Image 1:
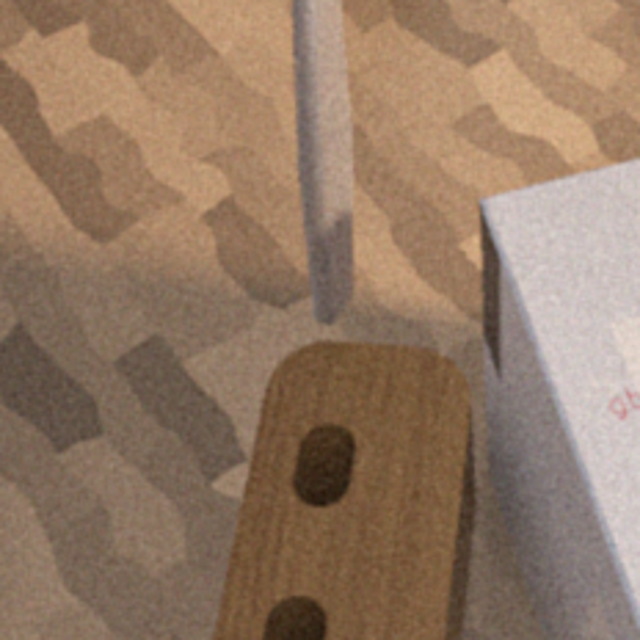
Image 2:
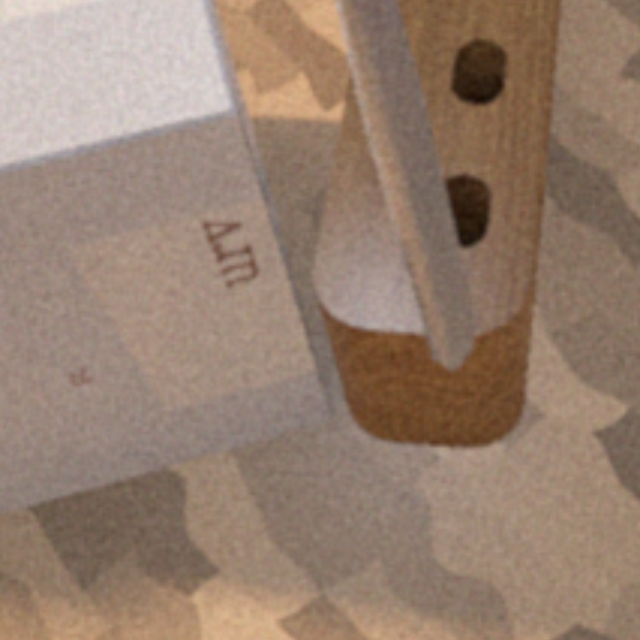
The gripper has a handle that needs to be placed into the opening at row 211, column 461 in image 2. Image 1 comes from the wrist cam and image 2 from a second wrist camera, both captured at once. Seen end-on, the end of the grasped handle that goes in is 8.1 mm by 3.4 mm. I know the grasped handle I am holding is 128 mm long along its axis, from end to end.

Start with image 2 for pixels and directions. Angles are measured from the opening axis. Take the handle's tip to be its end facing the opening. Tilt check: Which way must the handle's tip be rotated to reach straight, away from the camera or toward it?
The tip must be rotated 8° away from the camera.

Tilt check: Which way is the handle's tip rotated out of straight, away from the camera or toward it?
The tip is rotated 8° toward the camera.

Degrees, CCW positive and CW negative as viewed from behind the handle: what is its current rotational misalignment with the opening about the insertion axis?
-25°

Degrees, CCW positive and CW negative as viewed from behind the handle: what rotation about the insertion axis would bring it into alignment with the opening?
25°

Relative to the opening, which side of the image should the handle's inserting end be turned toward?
Left

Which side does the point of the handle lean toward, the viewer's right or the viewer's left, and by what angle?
The viewer's right, 6°

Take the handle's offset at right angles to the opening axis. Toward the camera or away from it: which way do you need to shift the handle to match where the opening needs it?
Away

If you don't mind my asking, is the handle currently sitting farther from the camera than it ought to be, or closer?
closer

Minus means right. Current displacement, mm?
2 mm
